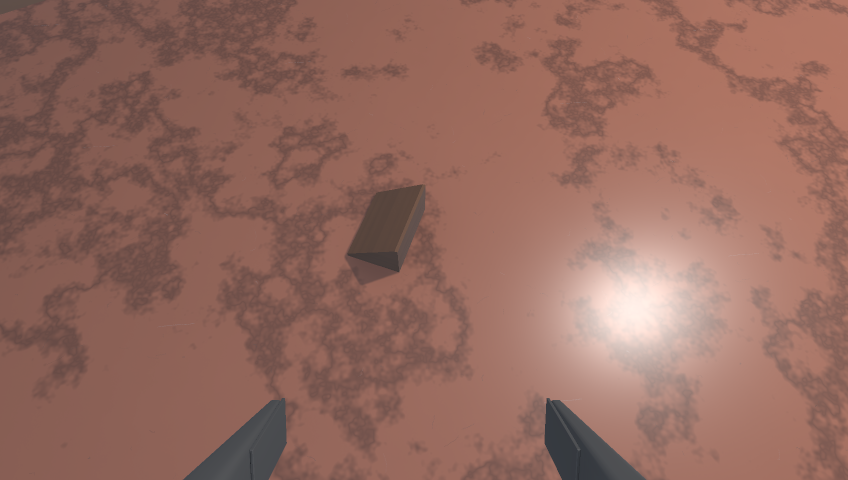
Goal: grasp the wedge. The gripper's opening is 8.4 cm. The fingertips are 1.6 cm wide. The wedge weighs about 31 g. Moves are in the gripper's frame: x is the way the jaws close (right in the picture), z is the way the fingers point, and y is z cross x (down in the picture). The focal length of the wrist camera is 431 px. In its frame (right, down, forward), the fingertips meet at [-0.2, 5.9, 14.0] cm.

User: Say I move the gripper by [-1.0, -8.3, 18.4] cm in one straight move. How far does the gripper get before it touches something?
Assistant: All the way
